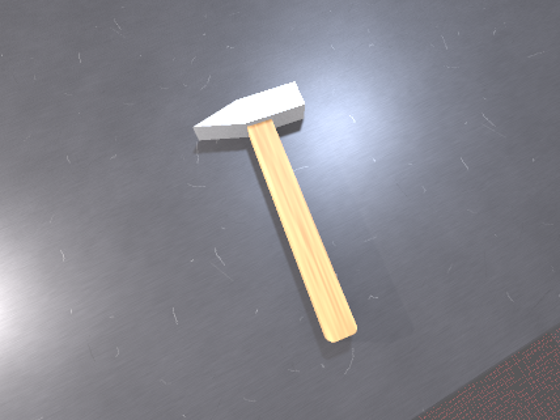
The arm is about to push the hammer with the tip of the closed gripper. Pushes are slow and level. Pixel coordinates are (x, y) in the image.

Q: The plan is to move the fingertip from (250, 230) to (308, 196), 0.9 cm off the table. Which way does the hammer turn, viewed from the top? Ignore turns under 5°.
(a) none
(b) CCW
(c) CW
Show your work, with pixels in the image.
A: In the image, it goes mostly right.
The center of mass is at (262, 124).
The push's line passes below the center of mass.
Pushing right, below the center of mass, turns it counterclockwise.
Answer: b
